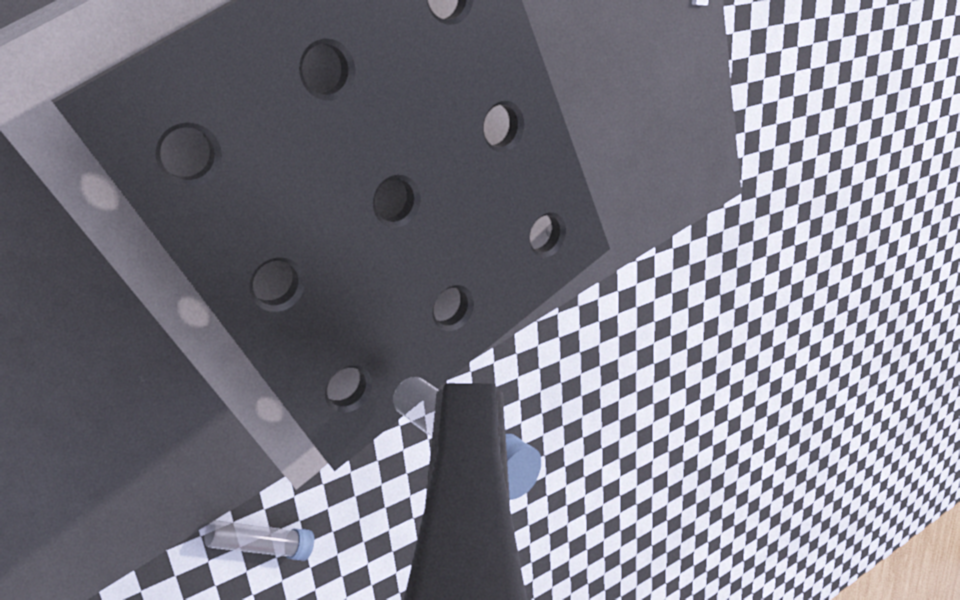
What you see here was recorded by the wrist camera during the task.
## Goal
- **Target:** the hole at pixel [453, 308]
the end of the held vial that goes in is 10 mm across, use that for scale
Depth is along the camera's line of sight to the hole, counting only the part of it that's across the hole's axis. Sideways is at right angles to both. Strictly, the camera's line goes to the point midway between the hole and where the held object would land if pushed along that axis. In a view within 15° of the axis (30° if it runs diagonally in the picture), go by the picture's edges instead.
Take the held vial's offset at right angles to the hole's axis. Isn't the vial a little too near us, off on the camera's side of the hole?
Yes
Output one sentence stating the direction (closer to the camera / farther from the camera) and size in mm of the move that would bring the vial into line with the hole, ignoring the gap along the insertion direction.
Move it 3 mm farther from the camera.
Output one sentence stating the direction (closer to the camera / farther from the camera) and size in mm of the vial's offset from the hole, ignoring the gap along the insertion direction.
The vial is 3 mm closer to the camera.
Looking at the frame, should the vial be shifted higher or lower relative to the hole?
Higher
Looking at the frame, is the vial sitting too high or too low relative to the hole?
Too low
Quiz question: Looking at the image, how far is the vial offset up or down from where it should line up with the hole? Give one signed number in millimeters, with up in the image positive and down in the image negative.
-24 mm
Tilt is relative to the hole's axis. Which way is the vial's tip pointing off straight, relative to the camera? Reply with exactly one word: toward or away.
toward
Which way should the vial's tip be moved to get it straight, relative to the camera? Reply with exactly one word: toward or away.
away
